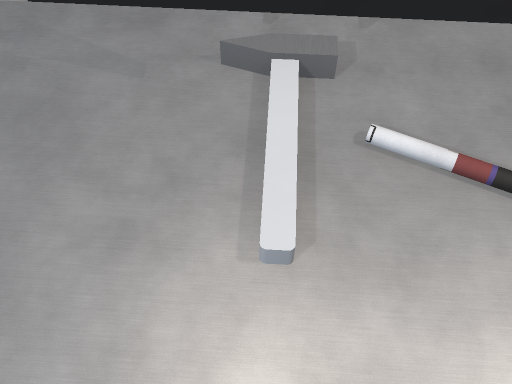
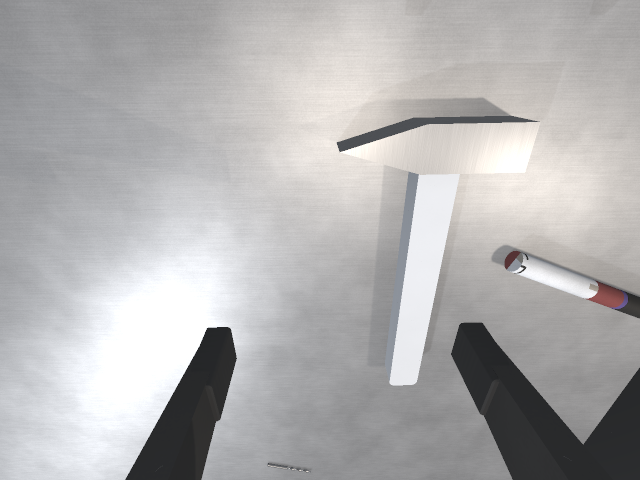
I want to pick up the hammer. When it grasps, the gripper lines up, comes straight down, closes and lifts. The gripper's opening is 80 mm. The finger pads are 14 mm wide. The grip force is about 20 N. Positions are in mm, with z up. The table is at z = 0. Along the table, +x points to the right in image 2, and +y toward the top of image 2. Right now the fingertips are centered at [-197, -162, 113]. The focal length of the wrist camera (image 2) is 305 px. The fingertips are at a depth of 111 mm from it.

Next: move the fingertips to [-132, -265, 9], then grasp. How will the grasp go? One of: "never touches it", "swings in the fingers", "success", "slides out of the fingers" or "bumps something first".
swings in the fingers

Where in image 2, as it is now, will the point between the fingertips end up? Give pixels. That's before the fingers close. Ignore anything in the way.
[407, 331]

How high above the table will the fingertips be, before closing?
9 mm

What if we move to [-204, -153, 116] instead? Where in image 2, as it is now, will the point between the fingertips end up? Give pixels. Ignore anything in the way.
[326, 327]

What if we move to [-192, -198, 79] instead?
[345, 338]

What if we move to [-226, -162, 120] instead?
[261, 356]

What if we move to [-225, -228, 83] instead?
[284, 385]
